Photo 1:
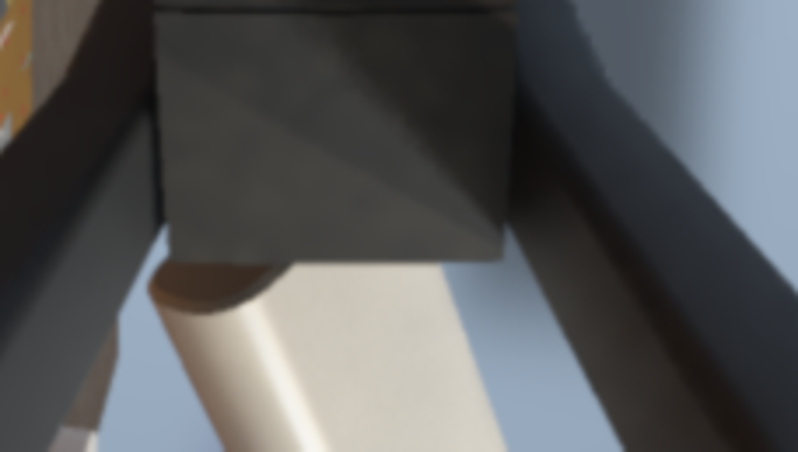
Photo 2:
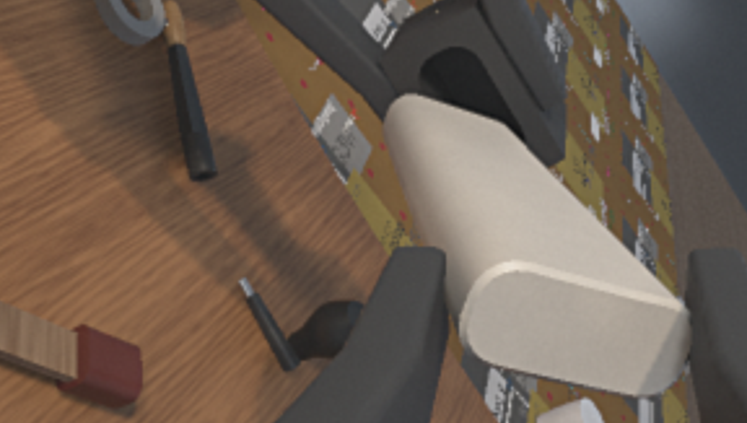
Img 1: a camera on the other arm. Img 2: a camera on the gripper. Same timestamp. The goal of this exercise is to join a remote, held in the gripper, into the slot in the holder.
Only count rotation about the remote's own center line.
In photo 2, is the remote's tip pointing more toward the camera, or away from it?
Away

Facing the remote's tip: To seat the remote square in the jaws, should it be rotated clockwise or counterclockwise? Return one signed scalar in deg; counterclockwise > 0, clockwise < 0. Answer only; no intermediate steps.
-20
